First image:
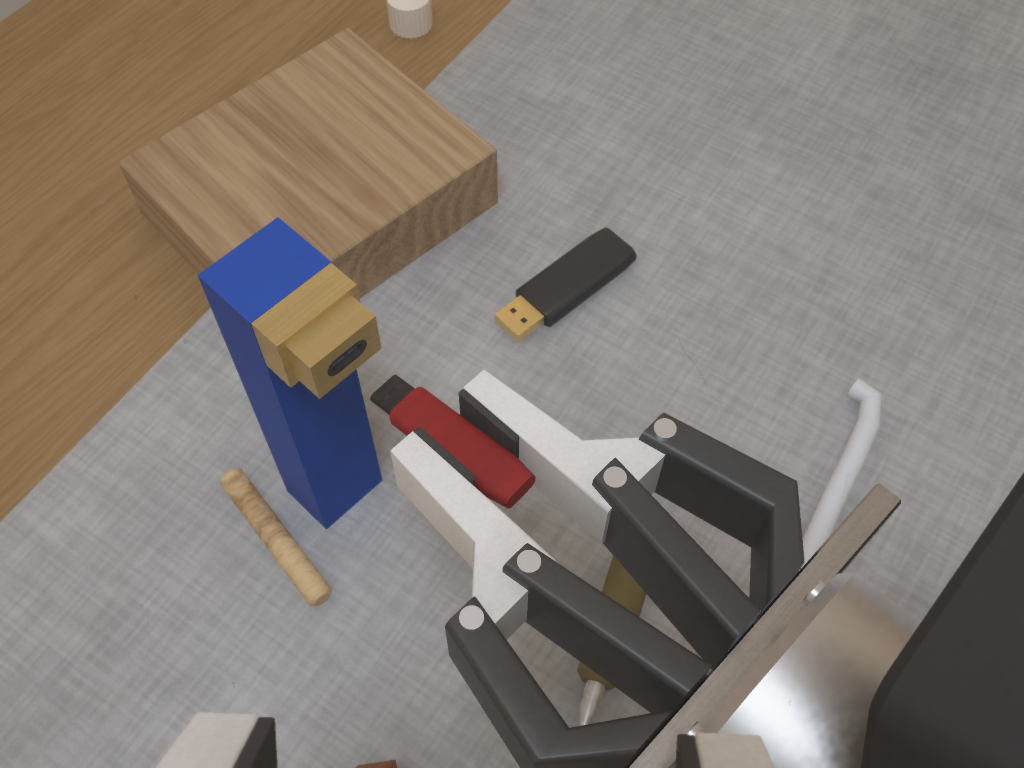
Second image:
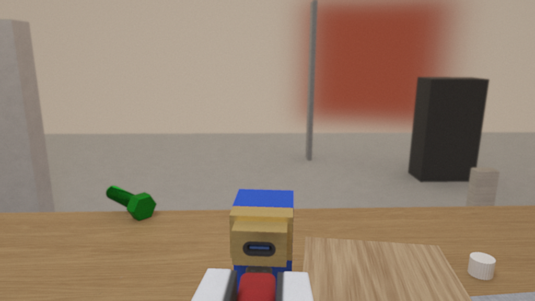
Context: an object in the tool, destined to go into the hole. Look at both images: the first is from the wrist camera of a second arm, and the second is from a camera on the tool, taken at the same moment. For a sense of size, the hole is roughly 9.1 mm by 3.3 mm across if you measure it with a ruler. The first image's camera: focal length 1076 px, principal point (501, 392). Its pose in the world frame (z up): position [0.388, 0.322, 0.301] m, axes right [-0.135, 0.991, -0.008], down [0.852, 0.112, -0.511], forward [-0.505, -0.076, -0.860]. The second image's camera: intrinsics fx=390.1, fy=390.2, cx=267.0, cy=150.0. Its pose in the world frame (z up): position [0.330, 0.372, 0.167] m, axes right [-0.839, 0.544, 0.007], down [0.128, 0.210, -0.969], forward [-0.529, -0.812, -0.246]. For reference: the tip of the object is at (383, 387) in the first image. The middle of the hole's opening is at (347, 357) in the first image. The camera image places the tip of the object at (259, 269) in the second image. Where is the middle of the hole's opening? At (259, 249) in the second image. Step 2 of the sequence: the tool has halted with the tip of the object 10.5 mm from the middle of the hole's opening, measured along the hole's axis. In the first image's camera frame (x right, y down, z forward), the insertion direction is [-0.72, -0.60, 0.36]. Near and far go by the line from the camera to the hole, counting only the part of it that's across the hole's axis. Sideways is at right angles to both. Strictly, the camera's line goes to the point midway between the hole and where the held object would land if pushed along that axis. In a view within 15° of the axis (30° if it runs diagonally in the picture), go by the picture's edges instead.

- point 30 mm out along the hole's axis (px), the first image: (442, 441)
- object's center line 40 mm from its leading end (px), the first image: (520, 491)
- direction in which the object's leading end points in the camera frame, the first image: [-0.74, -0.53, 0.42]
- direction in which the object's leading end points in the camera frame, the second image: [0.02, -0.16, 0.99]
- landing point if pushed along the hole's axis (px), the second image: (261, 253)
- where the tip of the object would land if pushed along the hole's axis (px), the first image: (351, 359)
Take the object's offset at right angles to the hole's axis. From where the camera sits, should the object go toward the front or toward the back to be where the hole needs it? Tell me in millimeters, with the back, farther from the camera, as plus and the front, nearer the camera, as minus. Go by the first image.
-1.7 mm
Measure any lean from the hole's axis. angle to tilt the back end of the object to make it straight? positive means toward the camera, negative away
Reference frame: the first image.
-4°
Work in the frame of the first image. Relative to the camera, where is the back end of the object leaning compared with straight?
Toward the camera
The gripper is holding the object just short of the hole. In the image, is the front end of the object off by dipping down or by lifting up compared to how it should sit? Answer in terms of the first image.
down
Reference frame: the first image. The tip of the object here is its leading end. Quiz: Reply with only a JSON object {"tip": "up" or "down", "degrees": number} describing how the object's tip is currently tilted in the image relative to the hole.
{"tip": "down", "degrees": 4}
